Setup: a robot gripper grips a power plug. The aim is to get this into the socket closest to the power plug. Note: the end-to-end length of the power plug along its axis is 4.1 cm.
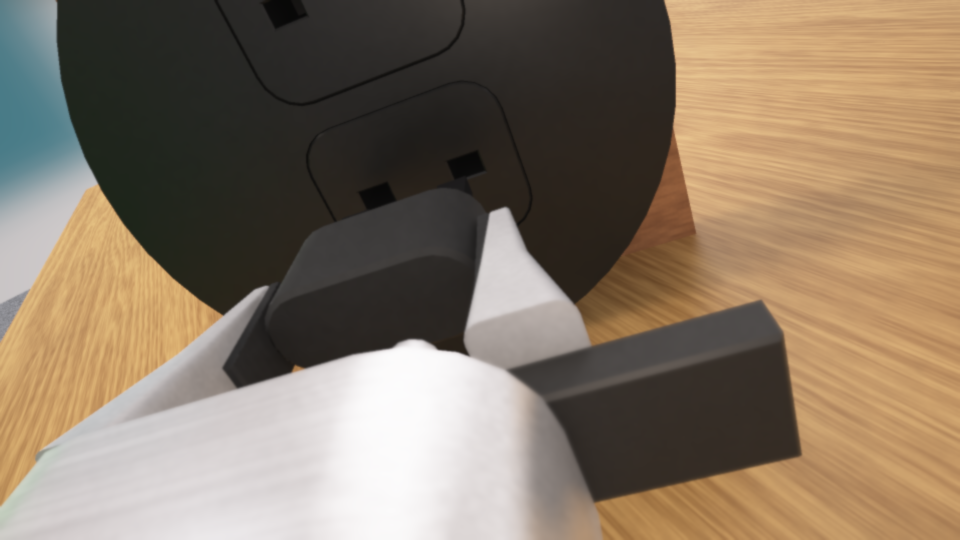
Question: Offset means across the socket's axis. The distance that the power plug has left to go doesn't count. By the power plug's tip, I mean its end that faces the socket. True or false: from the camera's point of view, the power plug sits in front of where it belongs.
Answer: False
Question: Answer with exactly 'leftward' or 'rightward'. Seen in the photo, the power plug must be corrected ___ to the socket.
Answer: rightward
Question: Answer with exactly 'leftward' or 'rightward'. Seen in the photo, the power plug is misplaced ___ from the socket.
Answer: leftward
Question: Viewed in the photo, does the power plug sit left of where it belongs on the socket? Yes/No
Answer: Yes
